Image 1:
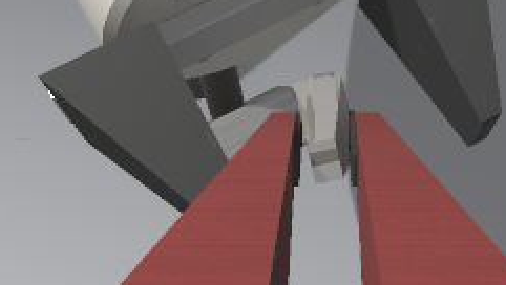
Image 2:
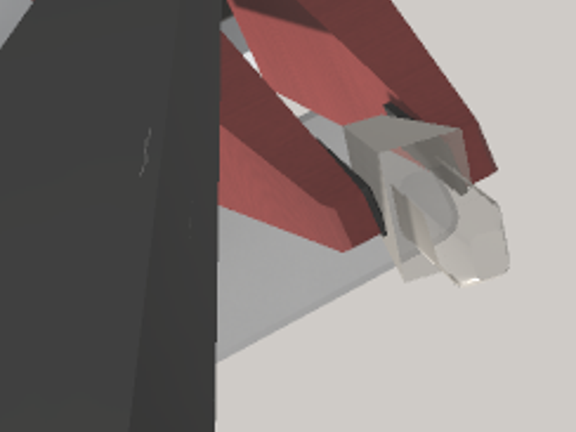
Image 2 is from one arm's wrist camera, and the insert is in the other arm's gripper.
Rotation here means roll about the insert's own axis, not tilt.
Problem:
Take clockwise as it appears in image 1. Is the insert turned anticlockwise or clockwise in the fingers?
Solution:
anticlockwise
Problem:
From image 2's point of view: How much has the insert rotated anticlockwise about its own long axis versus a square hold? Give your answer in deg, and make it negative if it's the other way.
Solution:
-12
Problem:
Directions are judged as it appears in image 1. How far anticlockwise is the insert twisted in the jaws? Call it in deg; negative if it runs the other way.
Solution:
12
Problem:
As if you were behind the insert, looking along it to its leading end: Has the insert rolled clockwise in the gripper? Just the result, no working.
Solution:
no
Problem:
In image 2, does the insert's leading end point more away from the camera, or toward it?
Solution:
toward
